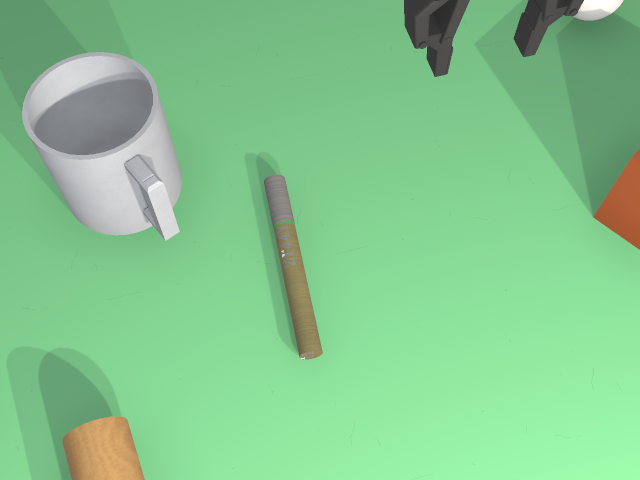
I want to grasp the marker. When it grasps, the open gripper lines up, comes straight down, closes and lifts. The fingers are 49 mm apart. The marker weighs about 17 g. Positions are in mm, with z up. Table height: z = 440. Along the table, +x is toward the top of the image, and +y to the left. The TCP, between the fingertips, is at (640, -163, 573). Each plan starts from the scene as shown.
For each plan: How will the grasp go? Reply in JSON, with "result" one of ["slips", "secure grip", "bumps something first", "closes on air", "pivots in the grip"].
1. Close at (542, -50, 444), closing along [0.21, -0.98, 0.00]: {"result": "secure grip"}
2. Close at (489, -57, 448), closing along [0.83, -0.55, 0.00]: {"result": "slips"}
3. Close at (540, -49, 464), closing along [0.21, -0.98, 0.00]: {"result": "closes on air"}
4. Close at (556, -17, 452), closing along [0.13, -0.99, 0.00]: {"result": "bumps something first"}
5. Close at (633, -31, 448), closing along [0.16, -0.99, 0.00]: {"result": "secure grip"}
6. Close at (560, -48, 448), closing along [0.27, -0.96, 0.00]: {"result": "secure grip"}
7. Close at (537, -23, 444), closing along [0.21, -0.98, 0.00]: {"result": "bumps something first"}
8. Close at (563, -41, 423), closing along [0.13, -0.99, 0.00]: {"result": "bumps something first"}
